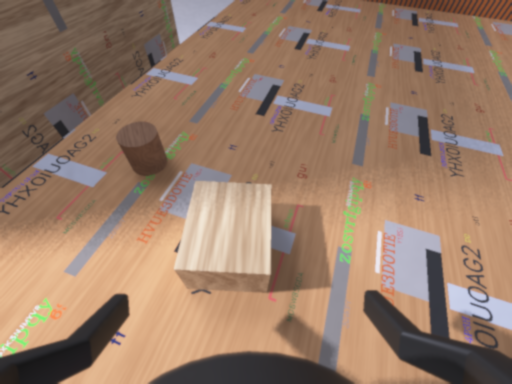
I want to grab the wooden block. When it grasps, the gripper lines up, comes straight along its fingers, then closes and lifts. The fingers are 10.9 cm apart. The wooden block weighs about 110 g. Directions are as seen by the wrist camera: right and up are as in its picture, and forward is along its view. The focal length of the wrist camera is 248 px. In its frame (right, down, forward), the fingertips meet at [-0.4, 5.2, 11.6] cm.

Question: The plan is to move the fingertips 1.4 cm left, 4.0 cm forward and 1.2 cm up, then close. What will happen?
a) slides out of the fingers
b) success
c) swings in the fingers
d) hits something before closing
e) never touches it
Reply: e

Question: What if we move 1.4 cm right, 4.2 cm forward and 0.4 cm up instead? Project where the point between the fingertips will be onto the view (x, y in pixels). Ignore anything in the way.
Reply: [271, 267]

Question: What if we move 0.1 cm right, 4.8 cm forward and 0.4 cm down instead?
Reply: [252, 276]

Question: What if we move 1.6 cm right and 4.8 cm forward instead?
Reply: [274, 270]

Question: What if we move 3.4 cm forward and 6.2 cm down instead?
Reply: [250, 381]

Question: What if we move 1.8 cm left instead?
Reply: [209, 303]

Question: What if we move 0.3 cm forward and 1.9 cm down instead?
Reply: [248, 340]

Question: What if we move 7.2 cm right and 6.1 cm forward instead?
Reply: [352, 265]
